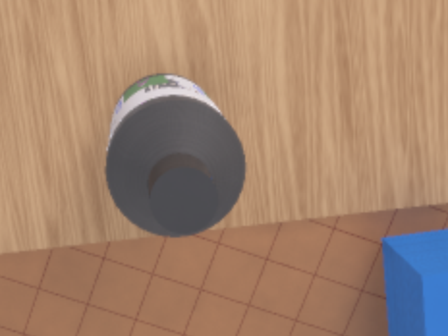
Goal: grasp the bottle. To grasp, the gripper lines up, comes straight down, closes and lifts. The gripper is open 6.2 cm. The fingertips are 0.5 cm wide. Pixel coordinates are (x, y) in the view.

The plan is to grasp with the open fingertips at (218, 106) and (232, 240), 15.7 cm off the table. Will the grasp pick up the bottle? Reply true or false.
false
